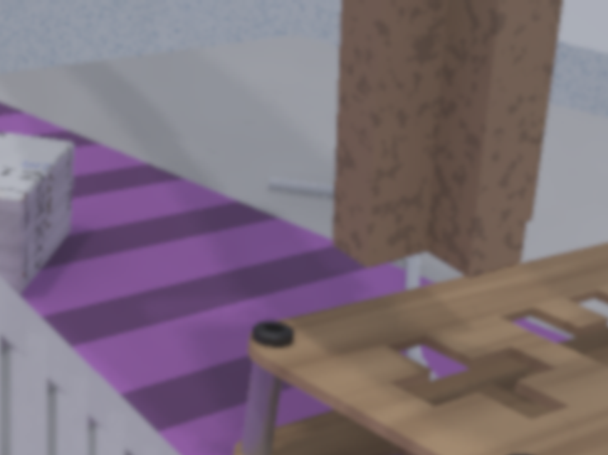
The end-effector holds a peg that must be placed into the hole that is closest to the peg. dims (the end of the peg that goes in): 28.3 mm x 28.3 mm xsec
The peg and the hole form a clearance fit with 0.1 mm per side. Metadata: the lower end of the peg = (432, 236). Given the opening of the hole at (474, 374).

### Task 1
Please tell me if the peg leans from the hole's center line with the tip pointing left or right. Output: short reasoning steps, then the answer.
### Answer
Tip at (432, 236)
20 mm back along its center line: (445, 92)
If it were straight, that would be at (463, 88)
The difference has a component of 16.5 px left
At about 7.59 px/mm, that's 16.5 / 7.59 = 2.2 mm
Its tail end leans asin(2.2 / 20) = 6° that way, so its tip points right
Final answer: right
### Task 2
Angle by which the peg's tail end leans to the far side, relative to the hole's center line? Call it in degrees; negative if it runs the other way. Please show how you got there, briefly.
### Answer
If it were straight, the peg would be seen about 73° from end-on
It's seen about 66° from end-on
Its tail end leans 73 - 66 = 7° to the near side, so its tip points to the far side
Final answer: -7
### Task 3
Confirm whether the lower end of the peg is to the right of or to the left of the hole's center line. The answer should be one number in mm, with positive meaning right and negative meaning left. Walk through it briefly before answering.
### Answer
Tip at (432, 236), hole at (474, 374)
Gap along the axis ≈ 19.6 mm
Pushed straight in, it lands at (405, 363)
Its miss has a component of 70.3 px left
Scale that way ≈ 6.71 px/mm
Offset = 70.3 / 6.71 = 10.5 mm
Final answer: -10.5
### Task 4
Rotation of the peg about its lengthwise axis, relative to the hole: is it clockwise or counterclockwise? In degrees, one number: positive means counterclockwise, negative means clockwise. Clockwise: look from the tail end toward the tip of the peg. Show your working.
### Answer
Across its tip, its midline runs from (352, 258) to (508, 214)
Matched to the hole, that would run from (364, 265) to (495, 208)
So it's rolled about 11° clockwise
Final answer: -11
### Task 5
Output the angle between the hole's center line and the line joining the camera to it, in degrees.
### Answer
68°
